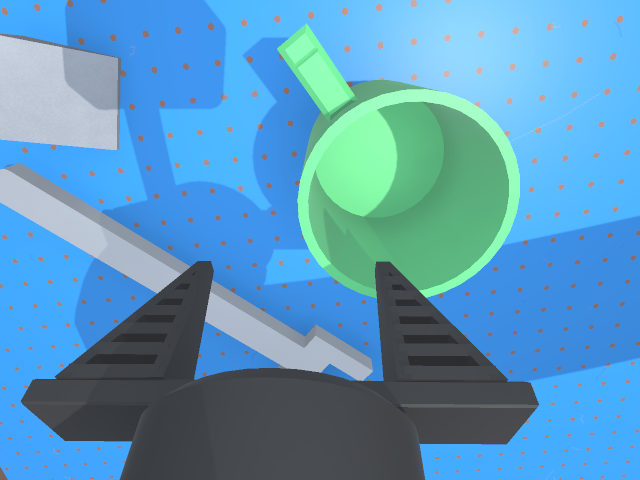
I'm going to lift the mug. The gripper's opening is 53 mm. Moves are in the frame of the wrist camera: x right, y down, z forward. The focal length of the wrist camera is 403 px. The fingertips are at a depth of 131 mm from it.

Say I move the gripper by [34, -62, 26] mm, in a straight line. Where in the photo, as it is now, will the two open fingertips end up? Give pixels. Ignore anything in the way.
[318, 103] and [454, 102]

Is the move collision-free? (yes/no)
no

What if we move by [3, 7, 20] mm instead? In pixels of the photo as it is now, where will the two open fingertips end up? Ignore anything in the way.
[235, 281] and [377, 281]

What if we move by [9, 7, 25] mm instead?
[253, 280] and [390, 280]
